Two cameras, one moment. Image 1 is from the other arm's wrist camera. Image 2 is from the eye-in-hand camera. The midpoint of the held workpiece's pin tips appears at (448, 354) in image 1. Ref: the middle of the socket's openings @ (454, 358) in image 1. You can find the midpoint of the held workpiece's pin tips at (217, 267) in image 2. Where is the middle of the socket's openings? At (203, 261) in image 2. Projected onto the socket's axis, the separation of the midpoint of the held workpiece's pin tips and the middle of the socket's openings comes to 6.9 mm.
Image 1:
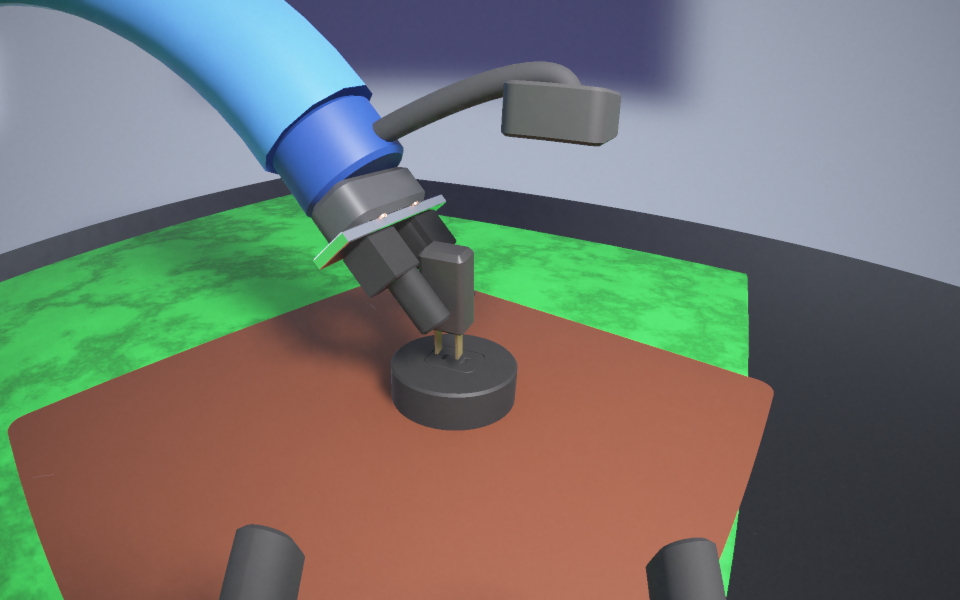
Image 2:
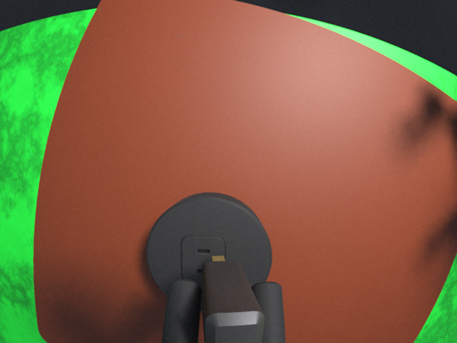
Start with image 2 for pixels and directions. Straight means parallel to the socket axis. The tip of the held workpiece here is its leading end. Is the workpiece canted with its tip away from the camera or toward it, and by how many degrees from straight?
Tip away from the camera, 2°

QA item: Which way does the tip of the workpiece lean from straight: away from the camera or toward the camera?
The tip leans 2° away from the camera.

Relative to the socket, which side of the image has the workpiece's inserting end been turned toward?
Left

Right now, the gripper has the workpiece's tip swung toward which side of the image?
Left

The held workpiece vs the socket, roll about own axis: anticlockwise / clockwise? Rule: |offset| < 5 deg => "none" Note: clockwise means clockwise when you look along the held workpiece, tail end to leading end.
none

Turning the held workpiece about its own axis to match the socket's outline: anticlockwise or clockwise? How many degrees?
0 deg

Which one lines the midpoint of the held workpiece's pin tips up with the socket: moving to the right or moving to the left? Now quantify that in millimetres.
8.5 mm left

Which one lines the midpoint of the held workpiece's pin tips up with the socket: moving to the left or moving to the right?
left
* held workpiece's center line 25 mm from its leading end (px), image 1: (447, 316)
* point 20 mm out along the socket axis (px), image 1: (455, 327)
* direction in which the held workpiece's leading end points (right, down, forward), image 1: [-0.01, 0.87, 0.49]
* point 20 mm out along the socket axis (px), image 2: (198, 277)
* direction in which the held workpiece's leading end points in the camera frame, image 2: [-0.11, -0.01, 0.99]
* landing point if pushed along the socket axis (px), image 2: (218, 262)
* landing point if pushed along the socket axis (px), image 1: (448, 364)

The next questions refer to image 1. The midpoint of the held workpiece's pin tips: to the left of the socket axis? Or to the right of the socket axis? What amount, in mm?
3.6 mm left
